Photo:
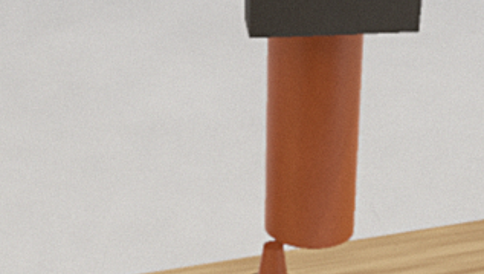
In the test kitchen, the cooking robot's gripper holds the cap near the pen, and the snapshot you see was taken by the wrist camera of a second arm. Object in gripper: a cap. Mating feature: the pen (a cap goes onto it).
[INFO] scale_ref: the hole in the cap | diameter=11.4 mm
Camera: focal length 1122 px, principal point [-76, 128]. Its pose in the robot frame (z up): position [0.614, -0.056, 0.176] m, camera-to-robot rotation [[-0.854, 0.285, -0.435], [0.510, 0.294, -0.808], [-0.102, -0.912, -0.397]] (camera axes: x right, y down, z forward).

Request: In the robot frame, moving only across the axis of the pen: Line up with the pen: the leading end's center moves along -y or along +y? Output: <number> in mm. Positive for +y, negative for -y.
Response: -0.4

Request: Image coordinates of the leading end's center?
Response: [308, 229]

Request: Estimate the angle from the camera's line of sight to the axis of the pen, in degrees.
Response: 60

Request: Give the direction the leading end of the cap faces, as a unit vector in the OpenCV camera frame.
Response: [0.10, 0.92, 0.38]

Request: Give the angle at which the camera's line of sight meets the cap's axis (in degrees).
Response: 62

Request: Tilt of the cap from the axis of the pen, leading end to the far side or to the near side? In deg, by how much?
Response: 1 degree to the near side

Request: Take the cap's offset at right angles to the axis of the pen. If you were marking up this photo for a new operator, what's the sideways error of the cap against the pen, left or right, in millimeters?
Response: Right, 5.1 mm

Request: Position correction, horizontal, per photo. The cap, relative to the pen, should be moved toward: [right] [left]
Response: Left

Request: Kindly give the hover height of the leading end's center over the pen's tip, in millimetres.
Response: 0.3

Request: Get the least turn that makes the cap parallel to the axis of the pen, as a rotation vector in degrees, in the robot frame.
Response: [-1, 1, 0]

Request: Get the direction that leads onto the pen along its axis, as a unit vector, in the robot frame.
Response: [0.00, 0.00, -1.00]

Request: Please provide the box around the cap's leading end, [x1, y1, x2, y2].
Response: [264, 210, 354, 250]

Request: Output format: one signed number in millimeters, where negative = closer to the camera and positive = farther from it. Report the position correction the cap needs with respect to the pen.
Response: -5.2

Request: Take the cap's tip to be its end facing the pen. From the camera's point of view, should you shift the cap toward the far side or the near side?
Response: The near side

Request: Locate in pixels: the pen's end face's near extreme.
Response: [273, 250]

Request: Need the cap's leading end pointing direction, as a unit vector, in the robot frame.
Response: [0.01, 0.02, -1.00]

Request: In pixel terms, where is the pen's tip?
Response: [273, 245]

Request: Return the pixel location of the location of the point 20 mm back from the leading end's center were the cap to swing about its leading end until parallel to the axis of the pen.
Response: [313, 112]
